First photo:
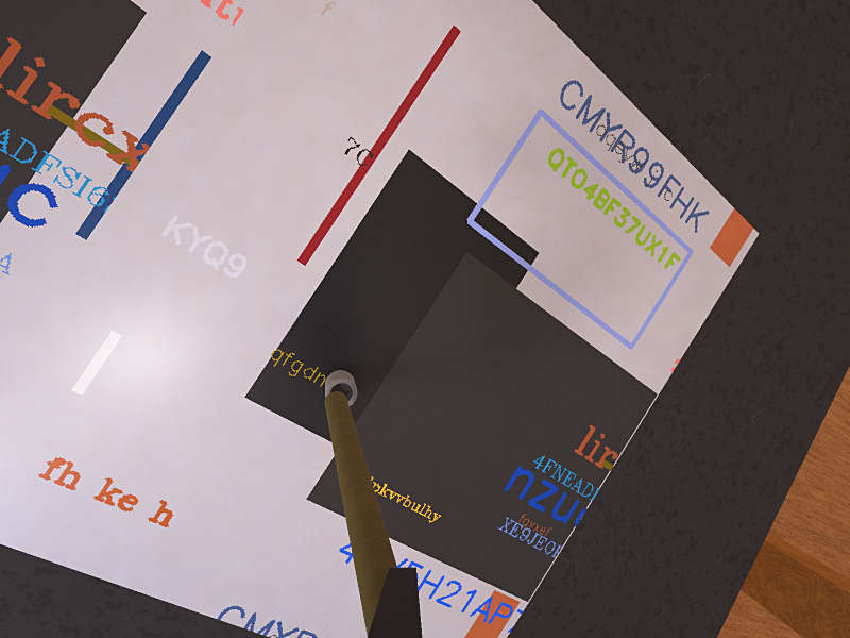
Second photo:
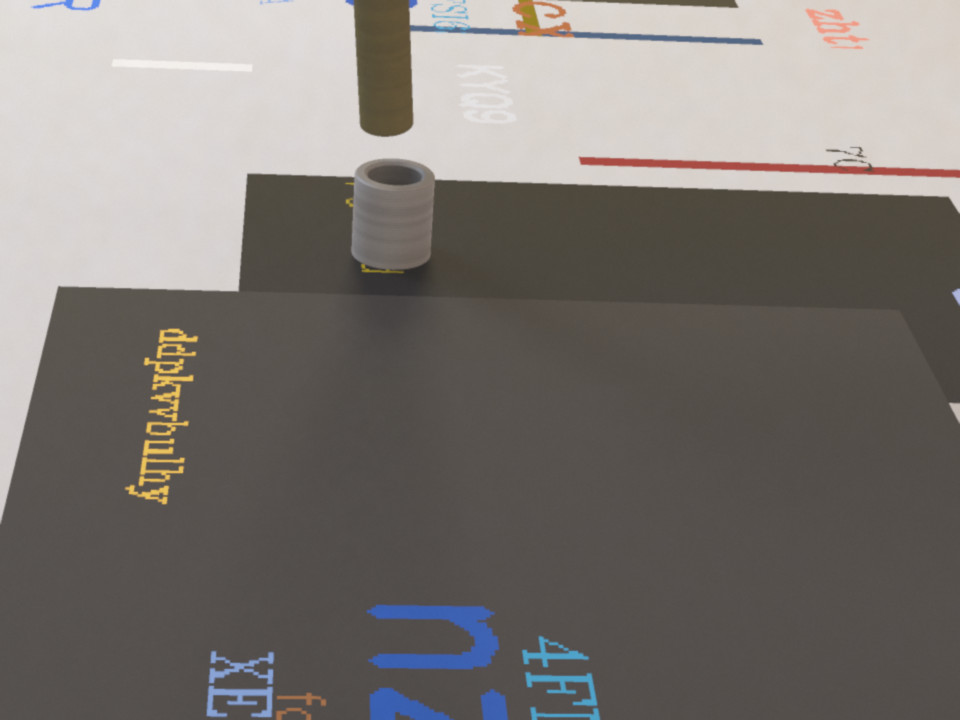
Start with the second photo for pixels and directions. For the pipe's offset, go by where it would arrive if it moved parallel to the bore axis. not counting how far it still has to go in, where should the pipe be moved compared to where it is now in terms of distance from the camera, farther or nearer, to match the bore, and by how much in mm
nearer, 2 mm
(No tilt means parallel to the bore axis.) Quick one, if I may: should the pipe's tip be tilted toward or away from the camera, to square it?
Toward
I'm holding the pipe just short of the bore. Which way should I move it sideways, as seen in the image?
Right.
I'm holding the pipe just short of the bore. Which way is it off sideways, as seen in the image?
Left.
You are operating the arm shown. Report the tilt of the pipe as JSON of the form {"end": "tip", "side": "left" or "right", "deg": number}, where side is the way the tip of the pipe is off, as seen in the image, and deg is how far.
{"end": "tip", "side": "right", "deg": 4}
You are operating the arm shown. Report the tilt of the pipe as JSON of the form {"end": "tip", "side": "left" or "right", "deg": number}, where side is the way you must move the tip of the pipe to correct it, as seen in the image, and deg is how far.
{"end": "tip", "side": "left", "deg": 4}
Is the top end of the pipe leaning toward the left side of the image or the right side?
Left side
